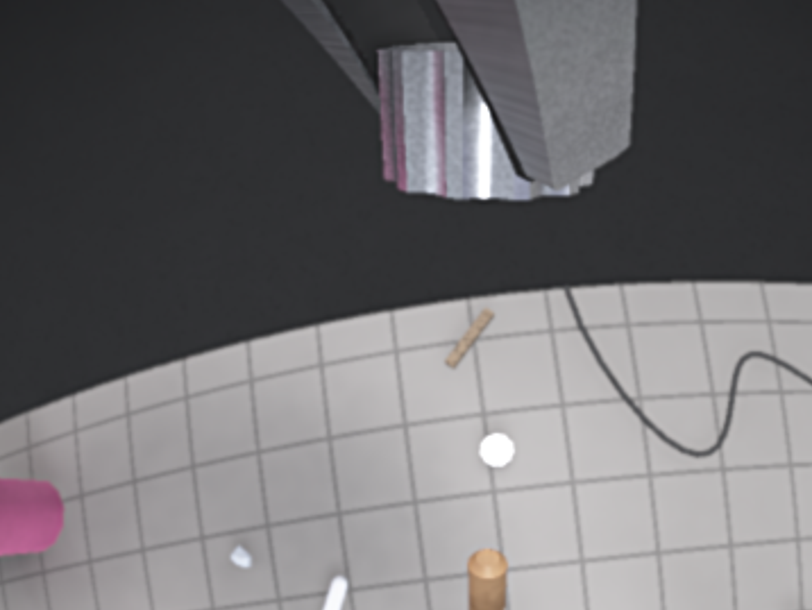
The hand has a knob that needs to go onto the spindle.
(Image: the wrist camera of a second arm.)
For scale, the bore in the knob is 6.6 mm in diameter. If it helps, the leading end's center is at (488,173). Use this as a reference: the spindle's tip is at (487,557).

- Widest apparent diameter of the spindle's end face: 23 px
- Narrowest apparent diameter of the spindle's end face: 17 px
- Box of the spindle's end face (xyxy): [476, 549, 499, 566]
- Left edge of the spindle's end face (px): (476,557)
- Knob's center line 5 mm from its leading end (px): (489,129)
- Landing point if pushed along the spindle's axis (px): (484,542)
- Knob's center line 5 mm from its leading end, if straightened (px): (489,129)

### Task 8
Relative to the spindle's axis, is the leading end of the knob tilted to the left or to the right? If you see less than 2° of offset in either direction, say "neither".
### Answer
neither

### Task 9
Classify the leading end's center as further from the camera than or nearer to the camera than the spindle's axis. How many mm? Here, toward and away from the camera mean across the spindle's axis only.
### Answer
3.2 mm further

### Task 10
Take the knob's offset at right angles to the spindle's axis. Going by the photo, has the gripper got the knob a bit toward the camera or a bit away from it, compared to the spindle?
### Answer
A bit away from the camera, 3.2 mm.
